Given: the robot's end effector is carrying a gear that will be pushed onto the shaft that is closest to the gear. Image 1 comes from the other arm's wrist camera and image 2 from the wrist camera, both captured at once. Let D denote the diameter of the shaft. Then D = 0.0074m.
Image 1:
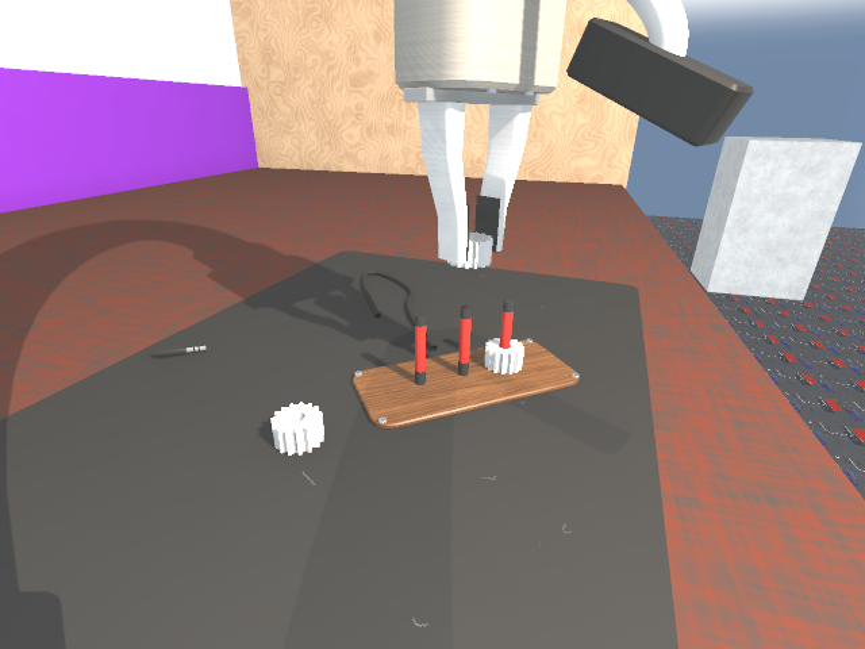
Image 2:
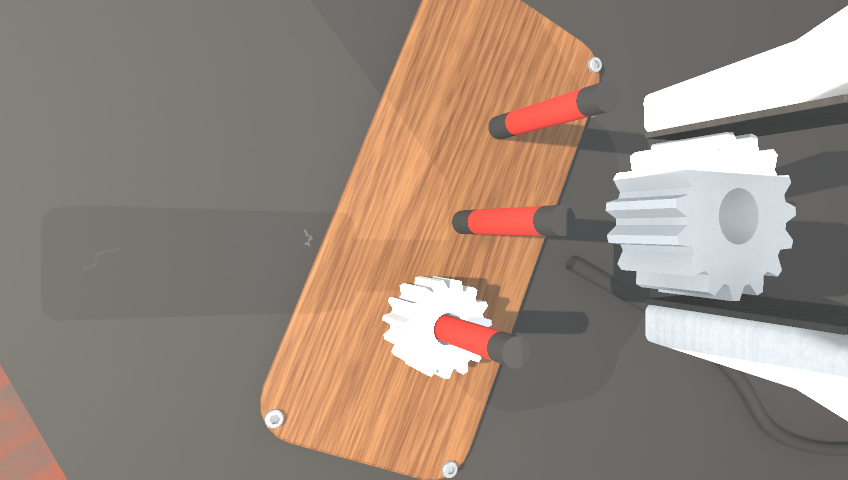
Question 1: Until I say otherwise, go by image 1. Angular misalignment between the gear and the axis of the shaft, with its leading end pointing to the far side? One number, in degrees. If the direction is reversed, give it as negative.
0
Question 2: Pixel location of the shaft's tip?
(466, 307)
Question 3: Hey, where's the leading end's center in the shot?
(469, 262)
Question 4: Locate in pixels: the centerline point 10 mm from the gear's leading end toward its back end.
(469, 246)
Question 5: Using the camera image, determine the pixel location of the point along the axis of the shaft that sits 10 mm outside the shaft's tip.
(467, 293)
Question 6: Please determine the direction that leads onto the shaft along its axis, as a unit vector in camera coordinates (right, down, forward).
[-0.01, 0.91, 0.42]
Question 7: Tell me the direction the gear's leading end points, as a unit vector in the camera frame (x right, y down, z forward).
[-0.01, 0.91, 0.42]
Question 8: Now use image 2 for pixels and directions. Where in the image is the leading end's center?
(664, 217)
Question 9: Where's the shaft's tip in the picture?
(562, 220)
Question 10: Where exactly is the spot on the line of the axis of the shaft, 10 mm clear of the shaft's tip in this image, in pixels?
(590, 219)
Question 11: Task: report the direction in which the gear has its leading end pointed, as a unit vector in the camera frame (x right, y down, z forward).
[-0.40, -0.02, 0.91]
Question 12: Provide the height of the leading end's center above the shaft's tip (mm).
31.7
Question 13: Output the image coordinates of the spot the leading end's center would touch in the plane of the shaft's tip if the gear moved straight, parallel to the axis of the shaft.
(560, 219)
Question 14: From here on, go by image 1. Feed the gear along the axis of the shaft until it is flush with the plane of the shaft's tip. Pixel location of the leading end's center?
(466, 308)
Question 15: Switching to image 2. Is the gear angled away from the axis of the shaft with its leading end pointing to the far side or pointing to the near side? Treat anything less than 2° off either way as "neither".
neither
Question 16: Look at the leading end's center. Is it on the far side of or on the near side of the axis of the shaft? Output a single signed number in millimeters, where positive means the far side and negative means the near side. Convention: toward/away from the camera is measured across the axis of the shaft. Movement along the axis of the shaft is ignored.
-0.6
